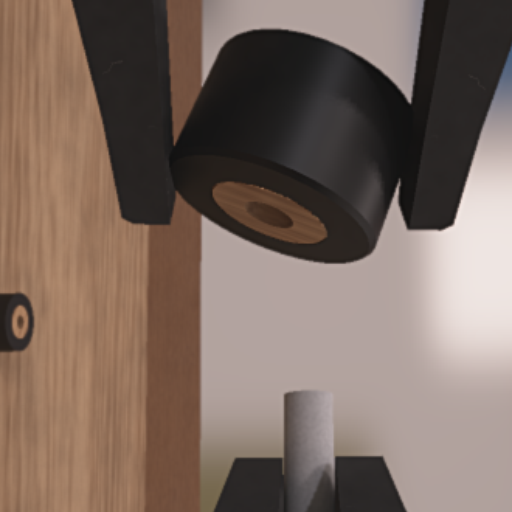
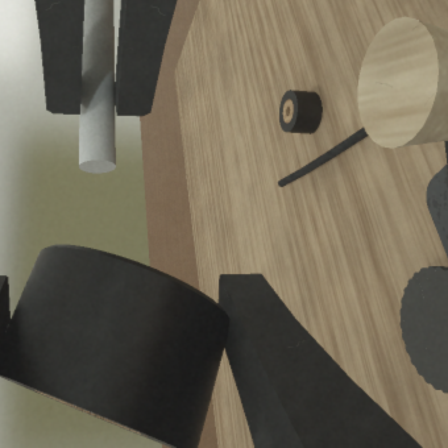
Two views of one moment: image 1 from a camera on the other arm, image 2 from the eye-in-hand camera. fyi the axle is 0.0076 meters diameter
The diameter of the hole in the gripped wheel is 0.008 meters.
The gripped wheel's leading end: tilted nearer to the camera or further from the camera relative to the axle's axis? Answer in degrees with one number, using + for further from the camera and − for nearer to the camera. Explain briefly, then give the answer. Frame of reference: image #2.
If it were straight, the gripped wheel would be seen about 80° from end-on
It's seen about 78° from end-on
Its back end leans 80 - 78 = 2° nearer to the camera, so its leading end points further from the camera
Answer: 2
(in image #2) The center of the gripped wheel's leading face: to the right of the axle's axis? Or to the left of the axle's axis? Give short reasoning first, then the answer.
Leading end at (133, 286), axle at (97, 166)
Gap along the axis ≈ 25.7 mm
Pushed straight on, it lands at (130, 147)
Its miss has a component of 33.4 px to the right
Scale that way ≈ 5.11 px/mm
Offset = 33.4 / 5.11 = 6.5 mm
Answer: Right
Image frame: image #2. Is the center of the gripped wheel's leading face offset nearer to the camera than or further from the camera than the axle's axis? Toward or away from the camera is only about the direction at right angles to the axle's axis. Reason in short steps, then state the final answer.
Image #2: leading end at (133, 286), axle at (97, 166)
Image #1: leading end at (268, 215), axle at (308, 394)
Let g be the gap along the axis, d the offset away from image #2's camera, and s the offset to the right in image #2
s ≈ 6.5 mm
In image #2 it looks 20.3 mm out along the axis: 0.93 g + 0.36 d - 0.01 s = 20.3
In image #1 it looks 27.1 mm out along the axis: 0.99 g - 0.17 d + 0.01 s = 27.1
Solving: g = 25.6 mm, d = -9.7 mm
Answer: Nearer
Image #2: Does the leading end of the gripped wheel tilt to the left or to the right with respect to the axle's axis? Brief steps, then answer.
Leading end at (133, 286)
20 mm back along its center line: (91, 408)
If it were straight, that would be at (136, 416)
The difference has a component of 45.2 px to the left
At about 6.42 px/mm, that's 45.2 / 6.42 = 7.0 mm
Its back end leans asin(7.0 / 20) = 20° that way, so its leading end points to the right
Answer: Right
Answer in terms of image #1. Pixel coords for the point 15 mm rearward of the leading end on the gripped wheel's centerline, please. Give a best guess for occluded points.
(302, 133)
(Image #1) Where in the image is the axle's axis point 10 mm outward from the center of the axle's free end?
(307, 331)
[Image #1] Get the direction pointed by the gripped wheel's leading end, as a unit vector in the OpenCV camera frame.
[-0.34, 0.89, -0.29]
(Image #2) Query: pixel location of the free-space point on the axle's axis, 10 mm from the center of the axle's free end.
(97, 214)
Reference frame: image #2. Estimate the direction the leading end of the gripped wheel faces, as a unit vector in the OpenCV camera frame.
[0.35, -0.84, 0.43]
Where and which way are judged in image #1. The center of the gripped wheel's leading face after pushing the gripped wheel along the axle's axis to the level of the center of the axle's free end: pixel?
(267, 382)
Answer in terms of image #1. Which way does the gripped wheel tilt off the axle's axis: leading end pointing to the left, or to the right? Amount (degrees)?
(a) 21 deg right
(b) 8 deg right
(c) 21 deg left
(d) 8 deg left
c
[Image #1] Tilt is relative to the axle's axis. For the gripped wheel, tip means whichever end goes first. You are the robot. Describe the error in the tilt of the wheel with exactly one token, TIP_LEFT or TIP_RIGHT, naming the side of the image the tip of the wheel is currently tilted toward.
TIP_LEFT
